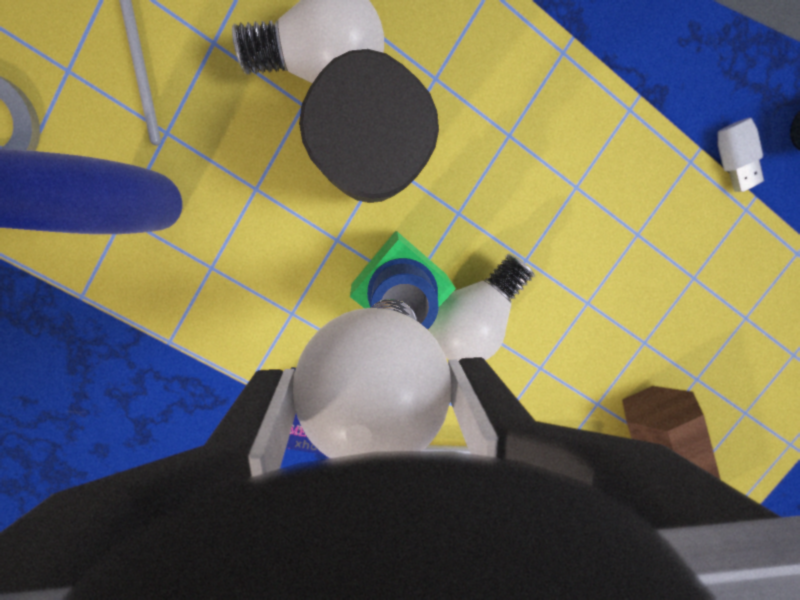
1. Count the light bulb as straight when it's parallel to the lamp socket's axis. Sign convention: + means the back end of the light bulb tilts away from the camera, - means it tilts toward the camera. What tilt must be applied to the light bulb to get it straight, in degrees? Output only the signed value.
-2
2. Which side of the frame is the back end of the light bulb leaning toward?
Left
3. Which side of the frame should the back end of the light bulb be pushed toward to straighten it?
Right
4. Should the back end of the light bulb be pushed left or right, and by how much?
Right, 7°
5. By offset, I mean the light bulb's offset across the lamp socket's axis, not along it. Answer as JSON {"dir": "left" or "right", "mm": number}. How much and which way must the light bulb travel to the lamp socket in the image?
{"dir": "right", "mm": 4.8}
